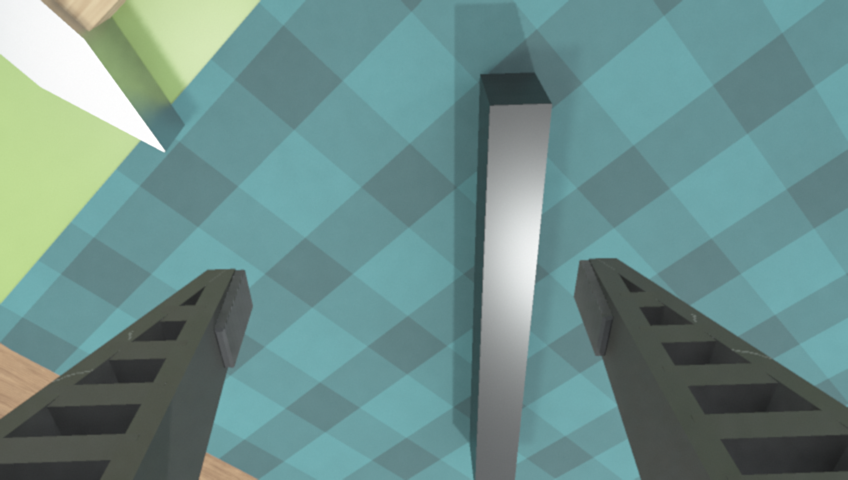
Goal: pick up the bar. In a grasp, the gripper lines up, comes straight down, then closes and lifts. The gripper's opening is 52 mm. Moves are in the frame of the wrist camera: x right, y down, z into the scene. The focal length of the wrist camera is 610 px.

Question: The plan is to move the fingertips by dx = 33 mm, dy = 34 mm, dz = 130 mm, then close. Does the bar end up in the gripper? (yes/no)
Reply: no

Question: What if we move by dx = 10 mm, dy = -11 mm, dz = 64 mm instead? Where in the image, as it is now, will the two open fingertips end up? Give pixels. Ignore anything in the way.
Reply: (358, 226) and (555, 220)

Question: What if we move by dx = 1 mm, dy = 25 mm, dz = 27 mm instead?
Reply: (291, 401) and (547, 393)

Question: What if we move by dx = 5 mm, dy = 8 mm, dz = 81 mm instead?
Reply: (345, 292) and (523, 287)

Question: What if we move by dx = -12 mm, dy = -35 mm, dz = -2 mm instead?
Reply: (166, 59) and (501, 52)
